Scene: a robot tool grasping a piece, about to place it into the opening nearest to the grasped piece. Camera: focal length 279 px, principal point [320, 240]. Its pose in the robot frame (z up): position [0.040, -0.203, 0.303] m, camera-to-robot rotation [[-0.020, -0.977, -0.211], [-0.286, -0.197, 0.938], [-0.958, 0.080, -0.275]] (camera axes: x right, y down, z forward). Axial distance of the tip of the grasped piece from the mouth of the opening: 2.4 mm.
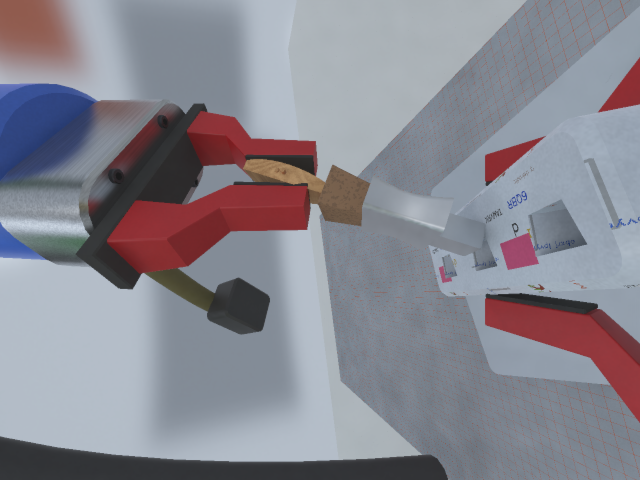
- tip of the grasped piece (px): [476, 240]
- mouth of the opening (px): [481, 254]
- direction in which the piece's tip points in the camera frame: [0.92, 0.32, -0.21]
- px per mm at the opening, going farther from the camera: 1.4
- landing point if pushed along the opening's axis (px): [483, 239]
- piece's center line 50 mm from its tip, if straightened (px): [328, 265]
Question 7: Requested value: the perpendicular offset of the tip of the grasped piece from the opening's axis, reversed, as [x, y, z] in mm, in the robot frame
[-5.6, 1.5, -1.5]
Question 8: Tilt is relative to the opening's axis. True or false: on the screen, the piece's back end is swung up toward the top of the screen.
True
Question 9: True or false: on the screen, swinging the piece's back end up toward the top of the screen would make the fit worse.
True
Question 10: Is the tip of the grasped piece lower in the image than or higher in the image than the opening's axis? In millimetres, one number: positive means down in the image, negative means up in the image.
-4.8
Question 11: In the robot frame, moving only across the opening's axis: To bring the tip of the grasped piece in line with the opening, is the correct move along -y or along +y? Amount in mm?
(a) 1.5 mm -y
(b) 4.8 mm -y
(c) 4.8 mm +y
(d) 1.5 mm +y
d
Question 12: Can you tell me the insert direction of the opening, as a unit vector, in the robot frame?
[0.16, -0.32, -0.93]
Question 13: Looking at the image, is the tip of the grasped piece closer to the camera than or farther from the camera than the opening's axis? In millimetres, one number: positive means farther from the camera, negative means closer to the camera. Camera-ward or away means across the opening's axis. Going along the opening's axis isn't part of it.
-3.6
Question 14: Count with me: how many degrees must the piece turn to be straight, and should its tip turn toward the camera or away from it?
5 degrees, away from the camera.
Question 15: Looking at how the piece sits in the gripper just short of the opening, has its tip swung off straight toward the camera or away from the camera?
Its tip has swung 5° toward the camera.
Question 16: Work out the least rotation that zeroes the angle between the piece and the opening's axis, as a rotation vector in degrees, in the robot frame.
[14, -24, 11]
